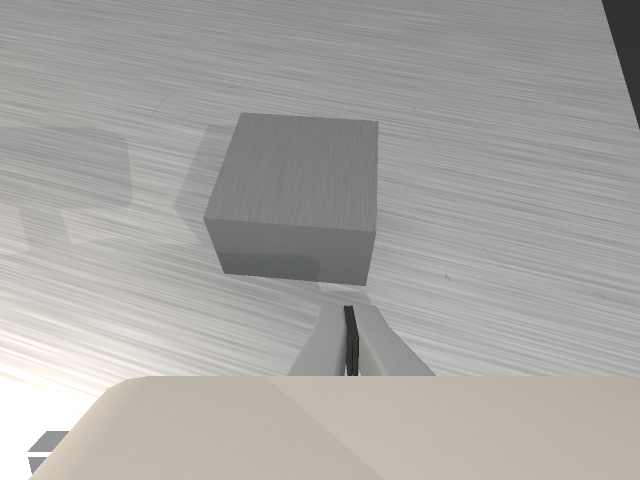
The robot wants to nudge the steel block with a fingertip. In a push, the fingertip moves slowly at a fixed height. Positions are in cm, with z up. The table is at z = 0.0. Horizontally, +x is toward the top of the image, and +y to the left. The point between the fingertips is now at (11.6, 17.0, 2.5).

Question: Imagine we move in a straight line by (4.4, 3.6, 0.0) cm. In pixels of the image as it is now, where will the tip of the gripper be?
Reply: (258, 224)

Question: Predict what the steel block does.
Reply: It slides, and turns clockwise by about 15° (seen from above).
